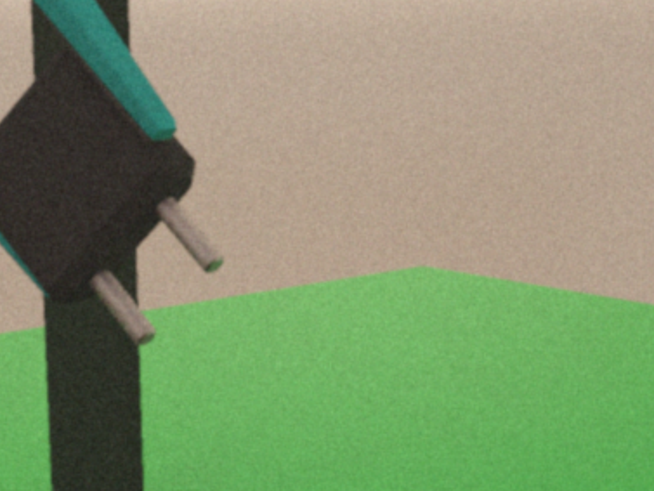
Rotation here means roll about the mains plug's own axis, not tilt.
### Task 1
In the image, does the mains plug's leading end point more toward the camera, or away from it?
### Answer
toward

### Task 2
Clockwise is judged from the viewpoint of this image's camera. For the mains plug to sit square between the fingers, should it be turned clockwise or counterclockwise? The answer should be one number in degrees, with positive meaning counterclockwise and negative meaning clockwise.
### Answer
17

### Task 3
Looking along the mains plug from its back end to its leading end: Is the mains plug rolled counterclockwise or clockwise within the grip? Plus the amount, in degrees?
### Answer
17 degrees counterclockwise

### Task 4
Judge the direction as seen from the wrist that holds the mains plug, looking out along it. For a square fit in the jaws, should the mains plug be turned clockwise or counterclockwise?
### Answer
clockwise
